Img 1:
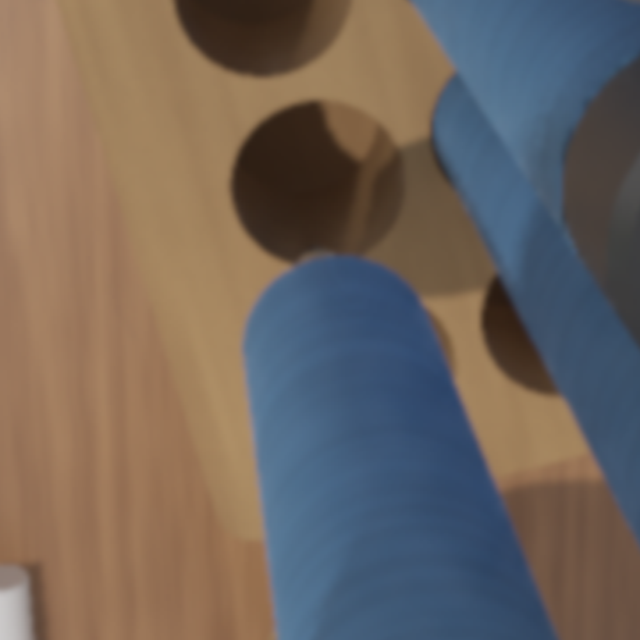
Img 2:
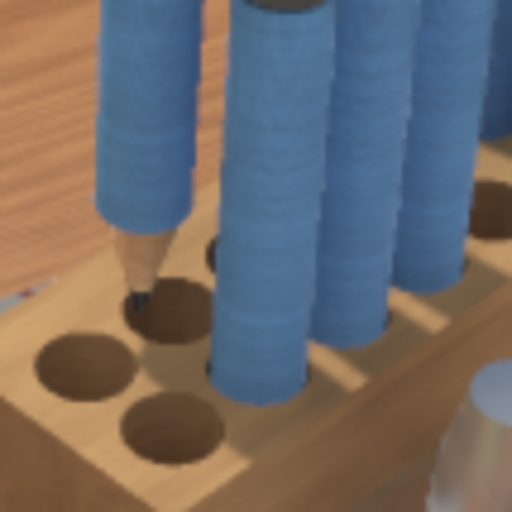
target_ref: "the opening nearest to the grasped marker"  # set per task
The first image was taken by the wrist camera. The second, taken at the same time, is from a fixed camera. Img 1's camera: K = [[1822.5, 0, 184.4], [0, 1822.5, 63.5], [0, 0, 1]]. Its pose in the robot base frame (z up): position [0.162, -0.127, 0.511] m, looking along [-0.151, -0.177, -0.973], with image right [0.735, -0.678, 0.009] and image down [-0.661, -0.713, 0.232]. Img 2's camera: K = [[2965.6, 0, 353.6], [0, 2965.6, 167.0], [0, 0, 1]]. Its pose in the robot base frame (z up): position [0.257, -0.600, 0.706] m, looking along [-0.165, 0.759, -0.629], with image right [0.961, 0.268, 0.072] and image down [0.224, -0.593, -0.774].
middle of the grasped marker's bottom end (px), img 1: (314, 254)
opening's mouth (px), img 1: (318, 184)
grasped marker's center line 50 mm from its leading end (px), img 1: (363, 448)
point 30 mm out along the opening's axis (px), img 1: (343, 277)
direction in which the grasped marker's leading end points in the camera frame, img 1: [-0.02, -0.23, 0.97]
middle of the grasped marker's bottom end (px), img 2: (139, 308)
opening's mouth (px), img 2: (172, 310)
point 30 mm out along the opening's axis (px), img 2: (177, 193)
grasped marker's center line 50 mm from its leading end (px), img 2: (147, 107)
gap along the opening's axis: 3 mm
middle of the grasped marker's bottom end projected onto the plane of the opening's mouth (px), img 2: (138, 320)
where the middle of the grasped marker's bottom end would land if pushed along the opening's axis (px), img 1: (311, 245)
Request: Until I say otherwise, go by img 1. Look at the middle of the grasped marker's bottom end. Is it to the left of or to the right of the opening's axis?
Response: left
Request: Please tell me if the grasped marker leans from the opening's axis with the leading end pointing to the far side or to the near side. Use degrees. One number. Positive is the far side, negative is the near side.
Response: 0
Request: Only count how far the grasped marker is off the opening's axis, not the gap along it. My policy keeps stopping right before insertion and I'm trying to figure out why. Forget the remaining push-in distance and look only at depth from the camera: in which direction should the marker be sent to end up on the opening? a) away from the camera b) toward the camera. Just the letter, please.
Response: b
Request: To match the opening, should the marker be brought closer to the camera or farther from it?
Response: Closer
